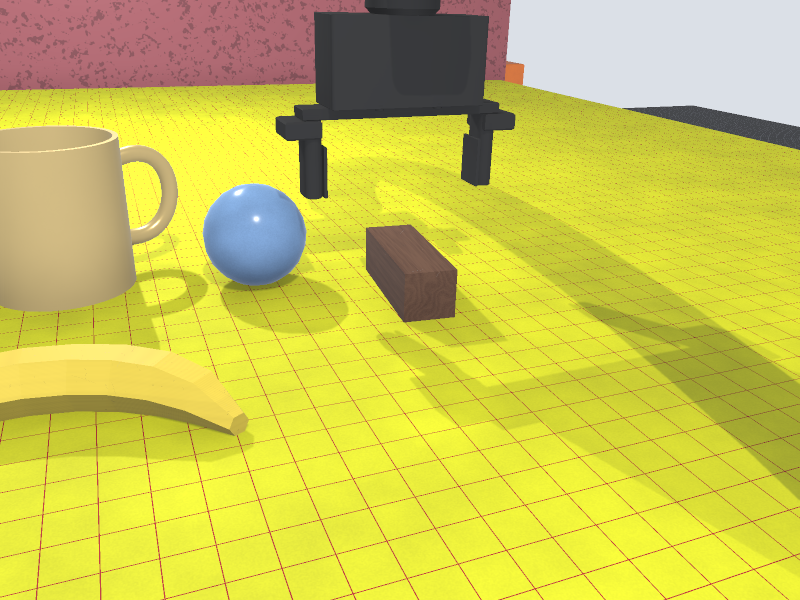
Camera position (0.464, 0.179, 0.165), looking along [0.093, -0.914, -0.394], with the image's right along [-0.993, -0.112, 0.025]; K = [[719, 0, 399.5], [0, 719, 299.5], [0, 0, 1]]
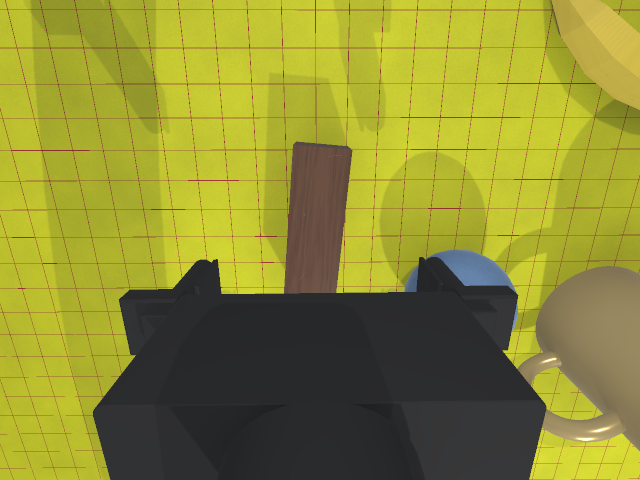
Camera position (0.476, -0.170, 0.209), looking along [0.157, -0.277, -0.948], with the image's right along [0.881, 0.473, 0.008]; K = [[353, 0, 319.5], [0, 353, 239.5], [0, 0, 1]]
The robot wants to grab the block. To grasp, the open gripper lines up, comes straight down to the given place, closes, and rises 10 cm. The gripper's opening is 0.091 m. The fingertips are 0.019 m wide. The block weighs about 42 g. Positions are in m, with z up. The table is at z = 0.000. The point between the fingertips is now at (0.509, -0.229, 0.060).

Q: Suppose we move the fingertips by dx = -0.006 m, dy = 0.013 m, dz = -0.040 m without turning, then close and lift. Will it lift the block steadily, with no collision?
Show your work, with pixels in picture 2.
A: Open fingertips: (237, 224) and (401, 222)
Their height above the table: 0.020 m
Way in: clear.
The fingers overlap it by 0.008 m from their tips.
Width at the pads: 0.030 m
Once gripped, the pads press on it head-on.
Weight: about 42 g
Center of mass: (315, 220), 0.000 m horizontally from the middle of where it's gripped
The pads can hold that.
Answer: Yes
